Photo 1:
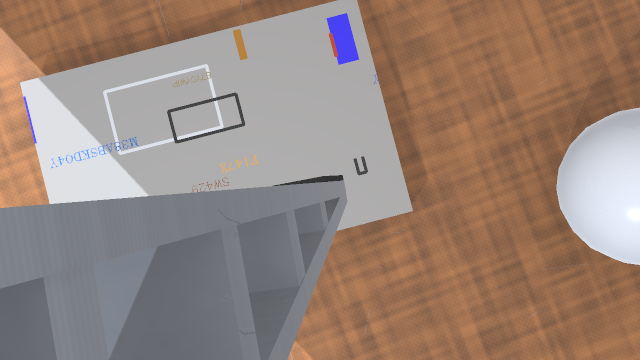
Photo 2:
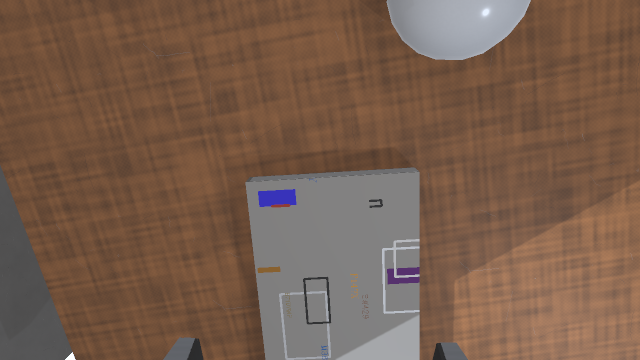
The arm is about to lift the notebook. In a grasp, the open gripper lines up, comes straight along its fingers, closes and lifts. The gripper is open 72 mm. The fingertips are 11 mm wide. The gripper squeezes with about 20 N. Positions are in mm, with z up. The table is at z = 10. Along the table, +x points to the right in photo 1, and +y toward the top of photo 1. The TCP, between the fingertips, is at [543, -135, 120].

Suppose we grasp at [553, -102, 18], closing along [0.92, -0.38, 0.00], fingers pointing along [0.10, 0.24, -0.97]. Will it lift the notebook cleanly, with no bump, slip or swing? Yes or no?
No
